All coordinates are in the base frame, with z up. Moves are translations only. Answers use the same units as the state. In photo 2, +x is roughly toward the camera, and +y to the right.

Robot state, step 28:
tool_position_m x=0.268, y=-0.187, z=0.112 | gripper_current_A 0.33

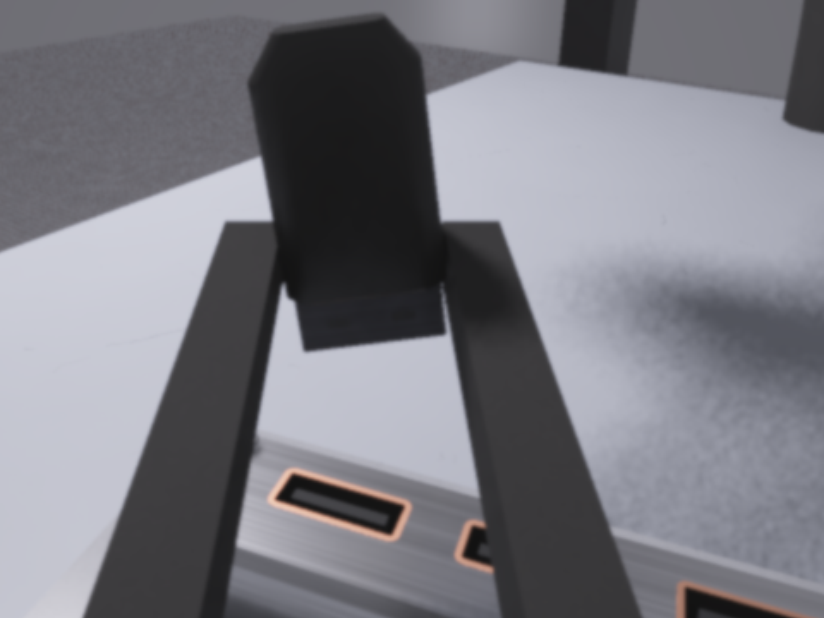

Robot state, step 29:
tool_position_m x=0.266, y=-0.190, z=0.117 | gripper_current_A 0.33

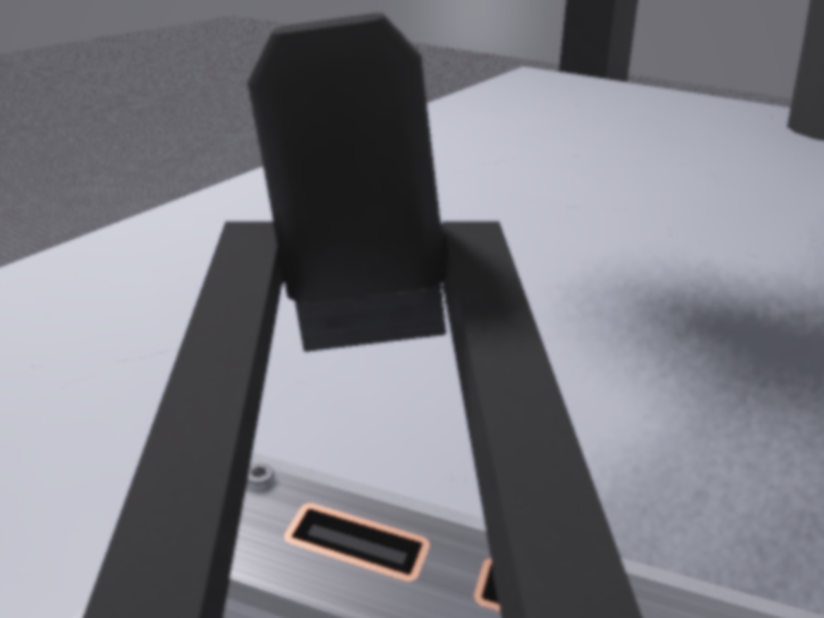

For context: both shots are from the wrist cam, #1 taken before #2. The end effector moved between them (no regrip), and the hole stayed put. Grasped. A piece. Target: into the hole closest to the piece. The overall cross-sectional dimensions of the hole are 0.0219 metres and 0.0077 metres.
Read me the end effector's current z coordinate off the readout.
0.117

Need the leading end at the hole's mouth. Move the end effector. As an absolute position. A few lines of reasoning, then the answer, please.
Now at x=0.266, y=-0.190, z=0.117
Move by x=-0.001, y=-0.002, z=-0.042
x: 0.266 - 0.001 = 0.265
y: -0.190 - 0.002 = -0.192
z: 0.117 - 0.042 = 0.075
So: x=0.265, y=-0.192, z=0.075

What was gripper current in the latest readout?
0.33 A
